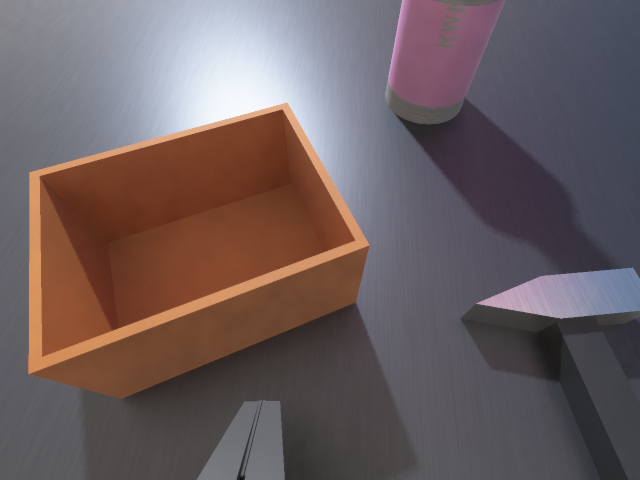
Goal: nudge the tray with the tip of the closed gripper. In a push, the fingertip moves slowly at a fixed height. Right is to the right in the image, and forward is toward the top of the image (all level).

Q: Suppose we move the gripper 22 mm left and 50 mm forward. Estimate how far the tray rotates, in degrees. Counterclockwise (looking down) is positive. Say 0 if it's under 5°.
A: 0

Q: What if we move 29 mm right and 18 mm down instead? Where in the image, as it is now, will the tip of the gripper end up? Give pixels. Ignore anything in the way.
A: (339, 416)

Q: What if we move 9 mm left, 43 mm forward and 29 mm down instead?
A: (260, 323)

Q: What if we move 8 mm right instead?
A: (284, 413)

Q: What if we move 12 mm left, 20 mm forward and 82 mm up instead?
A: (150, 257)
